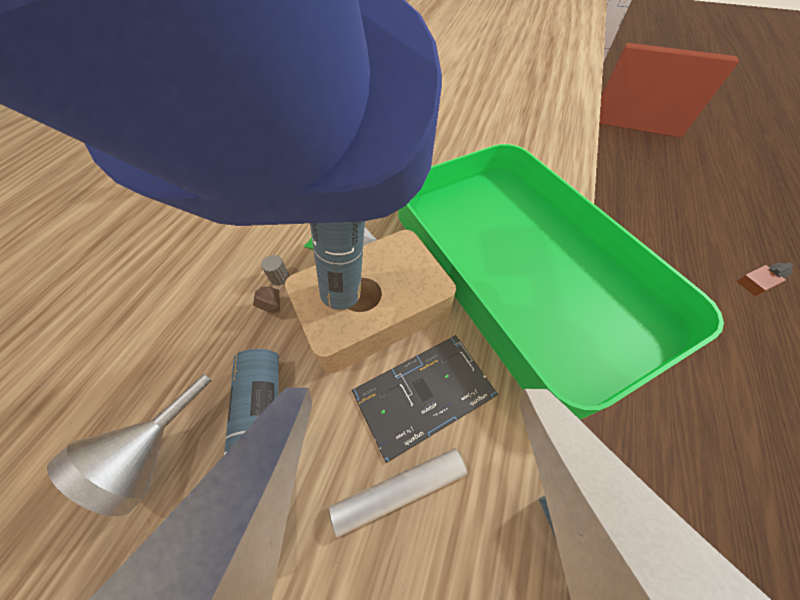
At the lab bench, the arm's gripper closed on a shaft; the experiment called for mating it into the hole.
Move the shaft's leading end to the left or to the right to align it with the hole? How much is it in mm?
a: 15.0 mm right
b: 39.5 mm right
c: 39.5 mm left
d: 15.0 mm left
a
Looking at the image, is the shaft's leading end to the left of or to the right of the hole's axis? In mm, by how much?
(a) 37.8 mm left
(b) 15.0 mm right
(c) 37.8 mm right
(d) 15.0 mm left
d
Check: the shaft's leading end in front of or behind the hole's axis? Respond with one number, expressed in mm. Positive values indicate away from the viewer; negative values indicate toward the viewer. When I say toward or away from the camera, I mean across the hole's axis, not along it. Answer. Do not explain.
4.8
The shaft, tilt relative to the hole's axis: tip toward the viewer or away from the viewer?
Away
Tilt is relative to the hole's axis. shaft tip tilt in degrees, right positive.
-8
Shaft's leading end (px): x=340, y=292
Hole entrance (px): x=361, y=294
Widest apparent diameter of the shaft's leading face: 41 px
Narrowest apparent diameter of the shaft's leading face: 34 px
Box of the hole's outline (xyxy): [340, 277, 381, 312]
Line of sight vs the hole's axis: 34°
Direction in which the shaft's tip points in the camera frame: [-0.14, 0.52, 0.84]
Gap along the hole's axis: 2.4 mm
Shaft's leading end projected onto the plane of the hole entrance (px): x=340, y=294
